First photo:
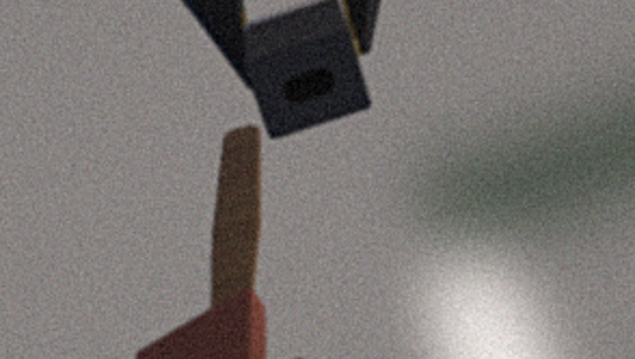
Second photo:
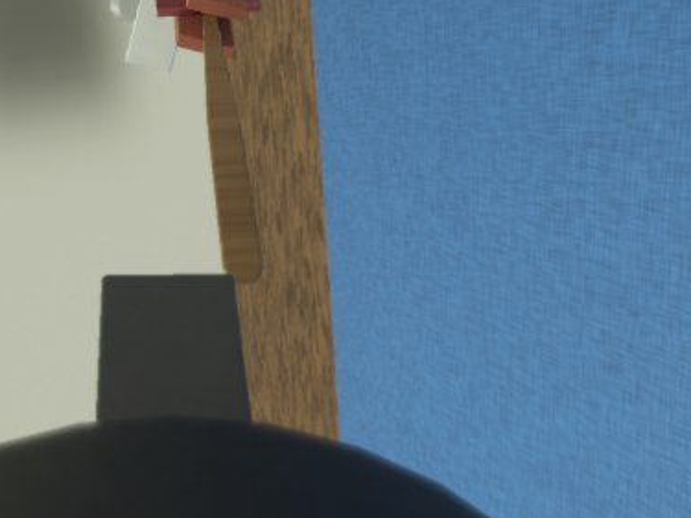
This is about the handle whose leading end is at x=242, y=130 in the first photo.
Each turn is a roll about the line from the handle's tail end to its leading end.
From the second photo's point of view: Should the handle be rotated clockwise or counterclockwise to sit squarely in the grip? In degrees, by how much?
18° clockwise
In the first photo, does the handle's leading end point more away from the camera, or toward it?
away
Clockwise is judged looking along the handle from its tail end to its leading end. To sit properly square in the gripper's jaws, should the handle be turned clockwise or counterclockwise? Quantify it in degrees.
18° counterclockwise
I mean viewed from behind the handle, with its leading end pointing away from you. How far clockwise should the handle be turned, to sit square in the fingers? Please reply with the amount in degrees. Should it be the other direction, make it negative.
-18
